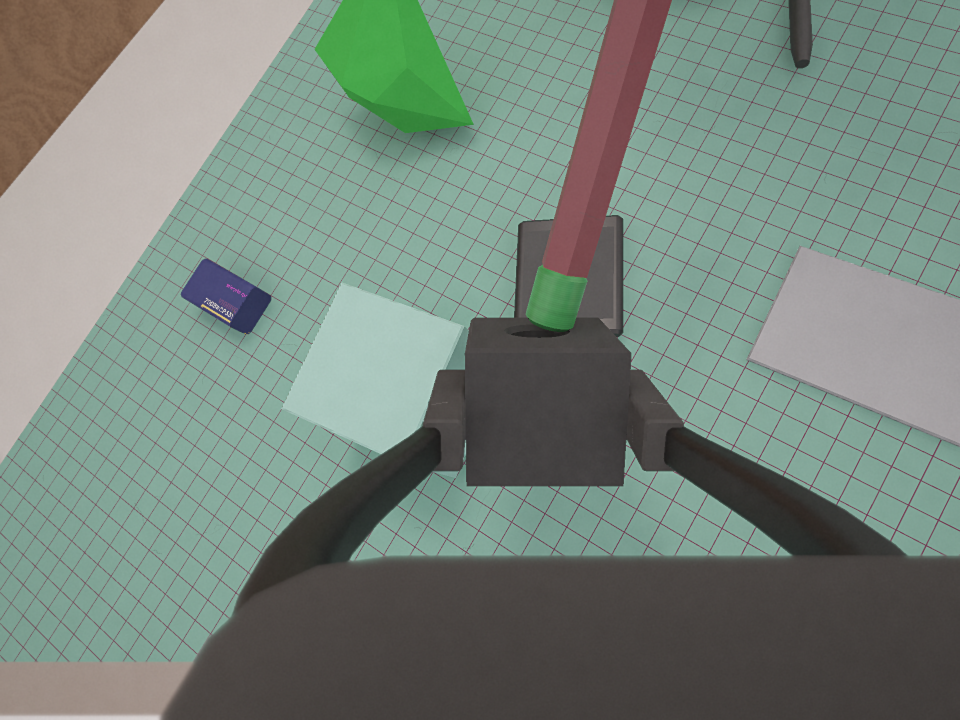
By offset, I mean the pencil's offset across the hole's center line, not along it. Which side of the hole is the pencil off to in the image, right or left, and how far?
Right, 2.5 mm
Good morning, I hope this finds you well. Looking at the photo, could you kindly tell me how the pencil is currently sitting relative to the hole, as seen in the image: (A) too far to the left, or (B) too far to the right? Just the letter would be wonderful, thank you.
B
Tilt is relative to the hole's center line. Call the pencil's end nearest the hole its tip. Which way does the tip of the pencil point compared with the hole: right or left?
Left
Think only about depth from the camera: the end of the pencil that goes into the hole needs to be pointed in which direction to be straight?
Toward the camera
